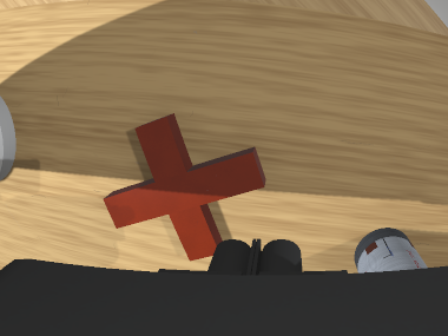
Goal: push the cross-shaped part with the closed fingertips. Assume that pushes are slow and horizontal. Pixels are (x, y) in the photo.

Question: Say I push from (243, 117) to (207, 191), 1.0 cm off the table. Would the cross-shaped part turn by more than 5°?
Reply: Yes
